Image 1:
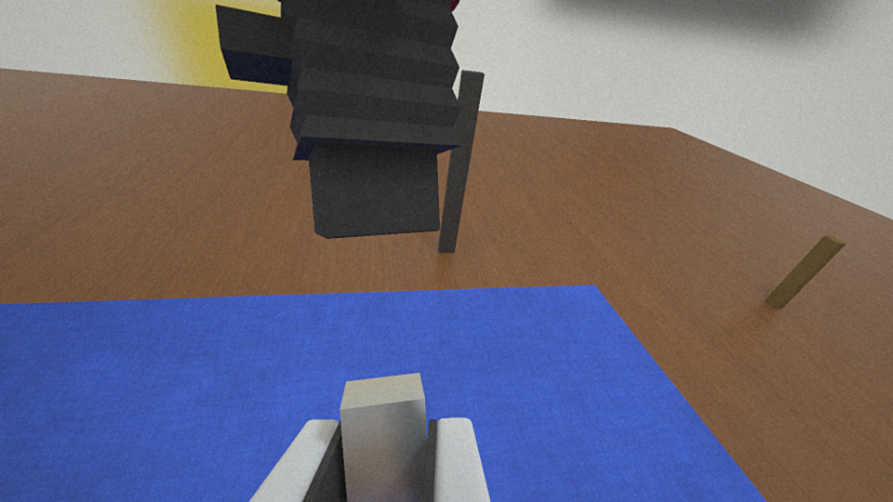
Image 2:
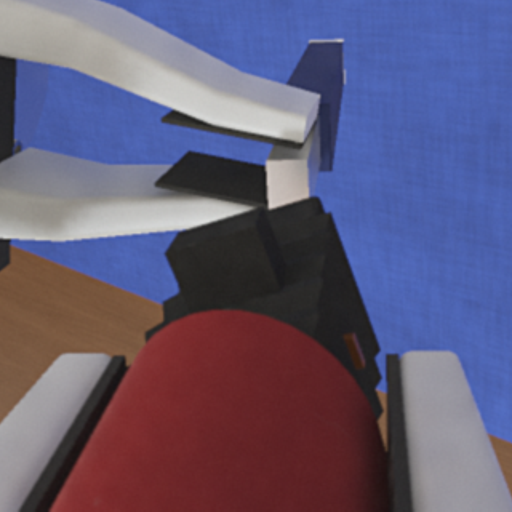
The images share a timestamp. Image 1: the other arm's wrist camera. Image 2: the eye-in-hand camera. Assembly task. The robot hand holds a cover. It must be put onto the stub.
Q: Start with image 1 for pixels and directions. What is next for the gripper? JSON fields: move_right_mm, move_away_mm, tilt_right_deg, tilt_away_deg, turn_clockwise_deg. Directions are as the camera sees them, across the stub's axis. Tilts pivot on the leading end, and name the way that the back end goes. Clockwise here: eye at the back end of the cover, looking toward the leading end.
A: {"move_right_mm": -0.4, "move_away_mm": -4.5, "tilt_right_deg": 0, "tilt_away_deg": 0, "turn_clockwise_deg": 17}
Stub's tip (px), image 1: (383, 389)
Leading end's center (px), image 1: (376, 232)
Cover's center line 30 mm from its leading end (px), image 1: (363, 34)
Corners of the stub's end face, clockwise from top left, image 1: (346, 381), (419, 372), (424, 398), (339, 409)
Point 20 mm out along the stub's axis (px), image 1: (375, 265)
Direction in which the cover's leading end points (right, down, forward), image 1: [0.04, 0.99, 0.13]
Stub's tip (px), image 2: (288, 189)
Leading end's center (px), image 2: (297, 254)
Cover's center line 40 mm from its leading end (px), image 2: (248, 486)
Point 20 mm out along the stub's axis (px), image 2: (273, 238)
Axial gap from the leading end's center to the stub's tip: 24.8 mm
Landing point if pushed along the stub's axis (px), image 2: (310, 190)
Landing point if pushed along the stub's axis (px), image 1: (385, 375)
